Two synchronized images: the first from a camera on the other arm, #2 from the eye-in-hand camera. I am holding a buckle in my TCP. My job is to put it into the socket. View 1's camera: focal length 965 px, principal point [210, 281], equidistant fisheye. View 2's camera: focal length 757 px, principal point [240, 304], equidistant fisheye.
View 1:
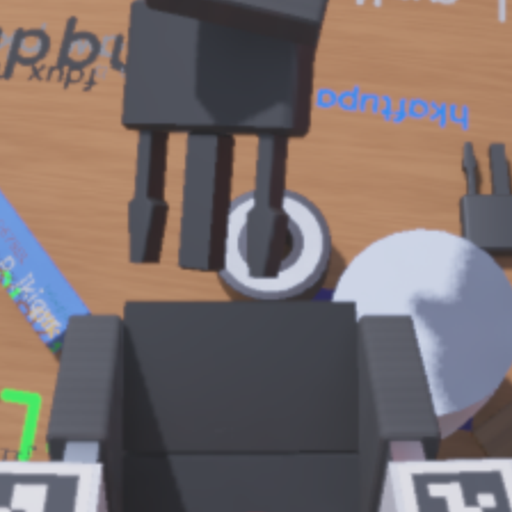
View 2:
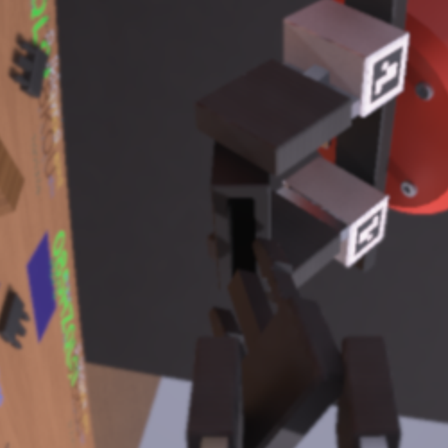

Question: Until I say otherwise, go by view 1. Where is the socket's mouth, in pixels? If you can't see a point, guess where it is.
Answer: [239, 306]
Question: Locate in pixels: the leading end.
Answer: [201, 270]
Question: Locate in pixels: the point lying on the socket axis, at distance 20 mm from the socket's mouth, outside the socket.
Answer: [239, 184]
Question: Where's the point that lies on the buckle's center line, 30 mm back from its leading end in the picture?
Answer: [215, 83]
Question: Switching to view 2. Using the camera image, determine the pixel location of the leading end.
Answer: [242, 279]
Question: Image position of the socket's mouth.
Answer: [242, 243]
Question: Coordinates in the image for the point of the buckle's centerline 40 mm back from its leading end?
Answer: [289, 414]
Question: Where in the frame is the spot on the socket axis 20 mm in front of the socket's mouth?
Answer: [240, 309]
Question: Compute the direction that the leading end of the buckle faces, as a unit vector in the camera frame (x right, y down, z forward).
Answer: [-0.24, -0.70, 0.68]
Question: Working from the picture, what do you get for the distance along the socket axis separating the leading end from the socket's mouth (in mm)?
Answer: 5.9 mm
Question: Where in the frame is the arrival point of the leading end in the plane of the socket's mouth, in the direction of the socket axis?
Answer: [242, 260]
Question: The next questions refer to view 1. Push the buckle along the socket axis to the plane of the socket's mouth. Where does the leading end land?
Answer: [201, 306]
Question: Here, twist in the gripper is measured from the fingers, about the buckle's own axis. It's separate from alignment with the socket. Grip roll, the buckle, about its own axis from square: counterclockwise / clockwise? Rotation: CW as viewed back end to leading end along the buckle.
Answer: Clockwise
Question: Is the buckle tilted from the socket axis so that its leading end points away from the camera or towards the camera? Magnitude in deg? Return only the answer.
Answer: Away, 15 degrees
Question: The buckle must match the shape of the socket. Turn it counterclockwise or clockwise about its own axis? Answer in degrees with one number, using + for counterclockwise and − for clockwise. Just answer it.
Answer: +31
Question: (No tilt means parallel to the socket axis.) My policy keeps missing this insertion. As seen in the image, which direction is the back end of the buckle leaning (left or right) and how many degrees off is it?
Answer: Right, 4 degrees
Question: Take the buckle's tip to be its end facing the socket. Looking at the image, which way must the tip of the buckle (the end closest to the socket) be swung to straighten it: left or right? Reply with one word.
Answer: right
